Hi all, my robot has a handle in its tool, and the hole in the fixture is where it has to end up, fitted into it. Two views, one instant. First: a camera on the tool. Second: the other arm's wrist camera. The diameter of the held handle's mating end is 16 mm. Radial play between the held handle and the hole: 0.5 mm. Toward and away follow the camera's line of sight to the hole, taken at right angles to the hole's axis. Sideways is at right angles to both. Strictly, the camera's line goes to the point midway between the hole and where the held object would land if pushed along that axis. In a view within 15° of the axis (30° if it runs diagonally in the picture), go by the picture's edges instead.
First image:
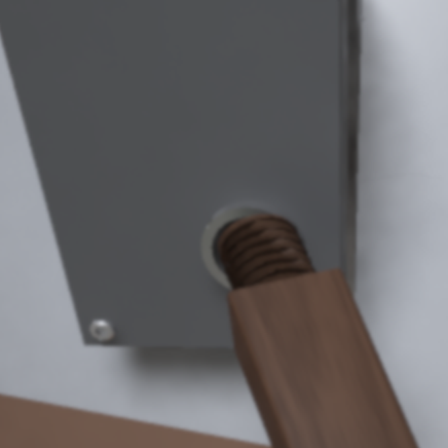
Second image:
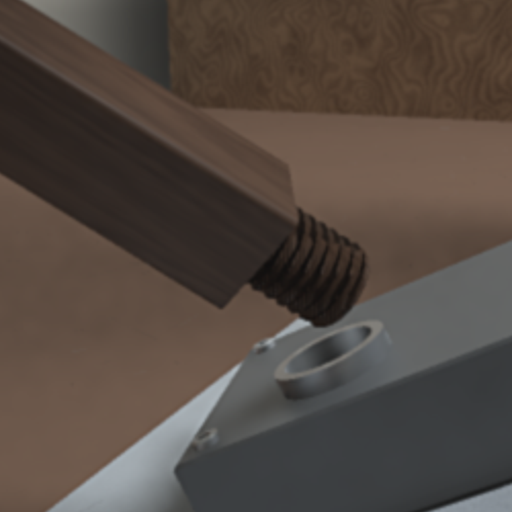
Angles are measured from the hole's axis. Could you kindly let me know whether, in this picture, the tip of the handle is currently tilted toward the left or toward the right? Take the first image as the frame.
The tip is tilted toward the left.
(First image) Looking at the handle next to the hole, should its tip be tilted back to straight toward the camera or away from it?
Its tip should be tilted back away from the camera.
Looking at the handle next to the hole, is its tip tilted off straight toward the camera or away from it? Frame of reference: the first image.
Its tip is tilted off toward the camera.
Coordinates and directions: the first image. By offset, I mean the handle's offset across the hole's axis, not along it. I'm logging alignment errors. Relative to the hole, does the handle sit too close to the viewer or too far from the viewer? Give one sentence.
It sits too close to the viewer.
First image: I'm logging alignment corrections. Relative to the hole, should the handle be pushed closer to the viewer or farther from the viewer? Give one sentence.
It should be pushed farther from the viewer.
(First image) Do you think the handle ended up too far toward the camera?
Yes
